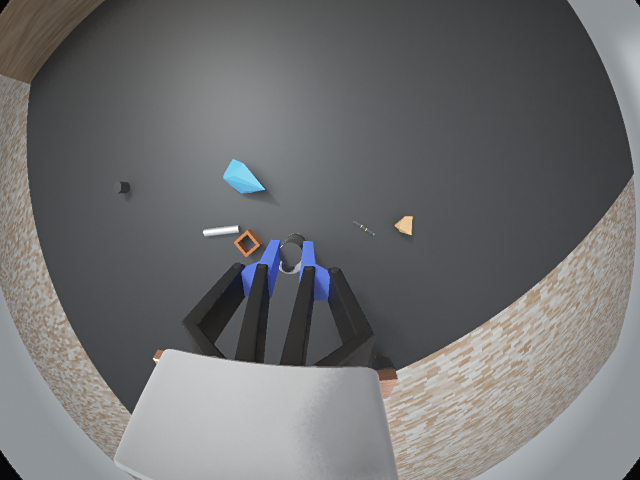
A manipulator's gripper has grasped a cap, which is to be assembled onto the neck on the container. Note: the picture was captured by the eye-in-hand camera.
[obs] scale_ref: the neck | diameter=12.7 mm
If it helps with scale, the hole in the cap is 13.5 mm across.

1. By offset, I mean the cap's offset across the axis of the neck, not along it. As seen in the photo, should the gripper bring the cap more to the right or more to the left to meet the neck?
It should bring it more to the left.
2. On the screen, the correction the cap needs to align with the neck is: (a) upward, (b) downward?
(b) downward
